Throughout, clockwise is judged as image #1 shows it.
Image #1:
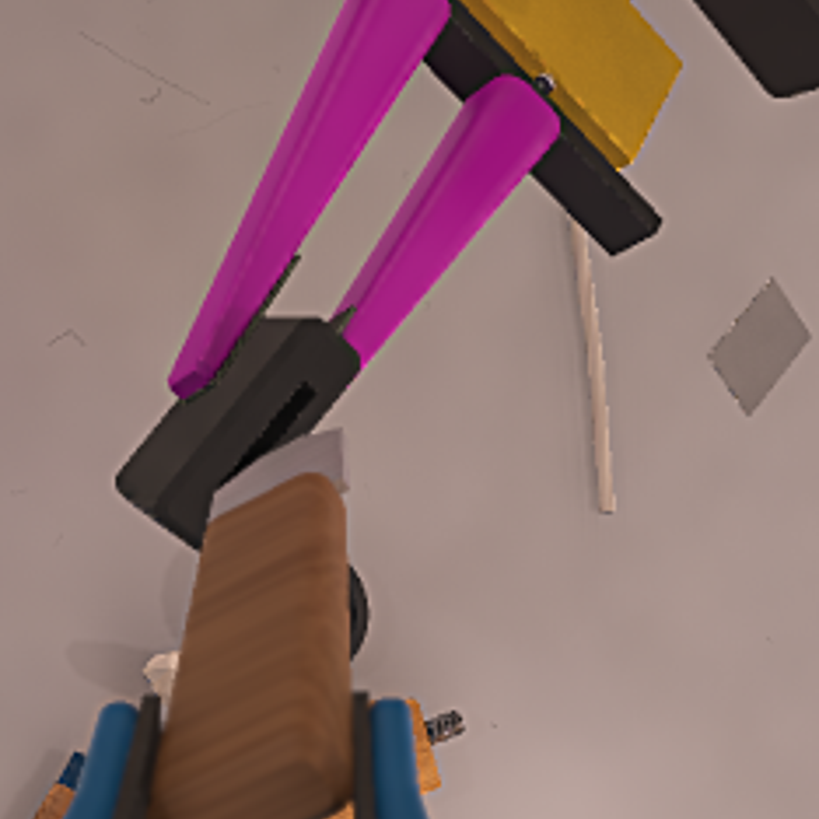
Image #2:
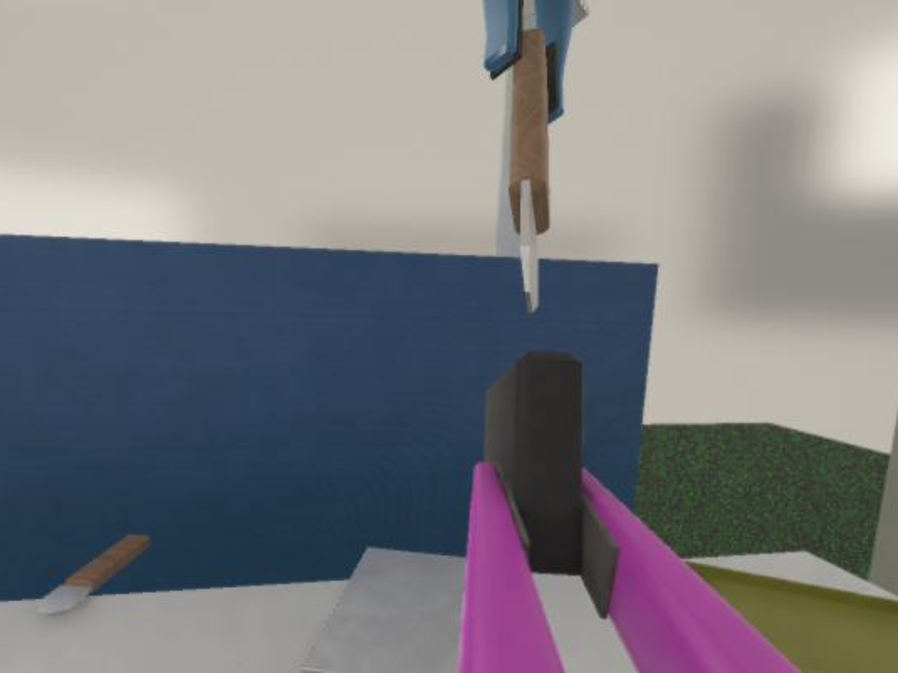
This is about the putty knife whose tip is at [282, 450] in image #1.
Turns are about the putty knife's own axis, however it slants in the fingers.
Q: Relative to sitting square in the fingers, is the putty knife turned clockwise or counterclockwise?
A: counterclockwise

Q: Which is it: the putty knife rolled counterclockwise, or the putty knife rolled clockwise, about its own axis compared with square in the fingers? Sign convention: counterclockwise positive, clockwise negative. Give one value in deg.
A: +27.9
